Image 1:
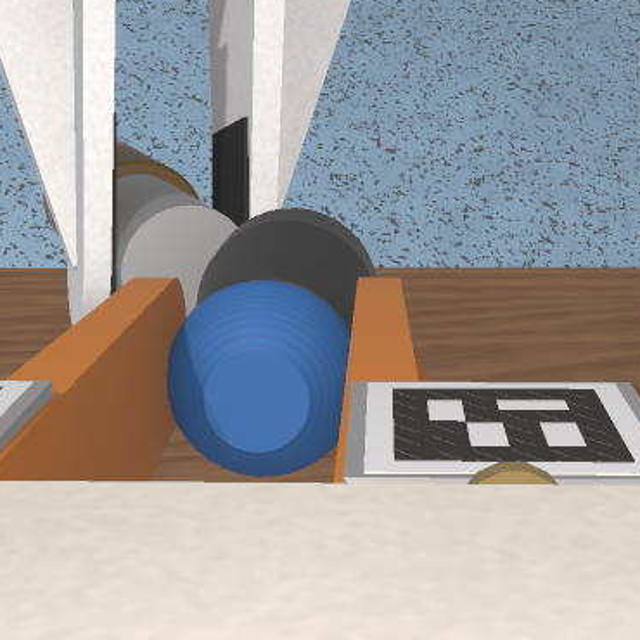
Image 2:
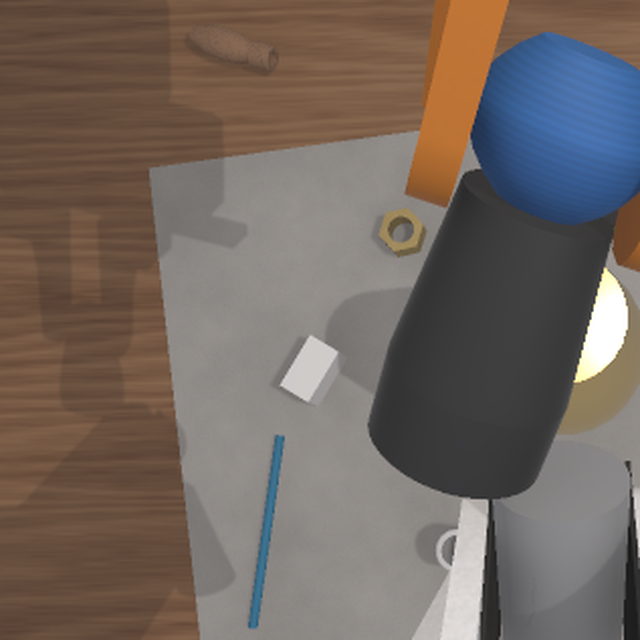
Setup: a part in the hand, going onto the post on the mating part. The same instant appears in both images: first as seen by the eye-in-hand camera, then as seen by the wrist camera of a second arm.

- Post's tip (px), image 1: (188, 271)
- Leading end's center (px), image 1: (293, 291)
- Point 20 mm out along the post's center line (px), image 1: (225, 304)
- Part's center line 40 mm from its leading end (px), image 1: (261, 385)
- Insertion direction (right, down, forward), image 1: [-0.31, -0.11, 0.94]
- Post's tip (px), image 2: (561, 478)
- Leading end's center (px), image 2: (455, 444)
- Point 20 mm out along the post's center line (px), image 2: (560, 326)
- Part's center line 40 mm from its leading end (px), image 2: (573, 105)
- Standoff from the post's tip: 3.8 mm
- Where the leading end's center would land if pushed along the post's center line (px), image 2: (457, 470)
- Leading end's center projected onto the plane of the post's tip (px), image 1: (284, 285)

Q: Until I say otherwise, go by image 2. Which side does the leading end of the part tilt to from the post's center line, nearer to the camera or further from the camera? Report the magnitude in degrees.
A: Nearer, 1 deg

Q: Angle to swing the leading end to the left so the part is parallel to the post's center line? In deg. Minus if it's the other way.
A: -21

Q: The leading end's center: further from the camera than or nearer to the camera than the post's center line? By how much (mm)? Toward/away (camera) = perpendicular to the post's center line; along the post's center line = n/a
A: Further, 2.9 mm

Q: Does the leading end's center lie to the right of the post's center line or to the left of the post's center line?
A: Left

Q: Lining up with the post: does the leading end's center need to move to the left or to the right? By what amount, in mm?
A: Right, 12.4 mm

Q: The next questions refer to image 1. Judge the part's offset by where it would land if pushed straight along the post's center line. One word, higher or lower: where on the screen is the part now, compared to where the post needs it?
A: lower

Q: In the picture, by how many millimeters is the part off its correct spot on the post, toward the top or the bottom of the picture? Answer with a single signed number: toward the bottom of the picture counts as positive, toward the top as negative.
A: +2.5 mm
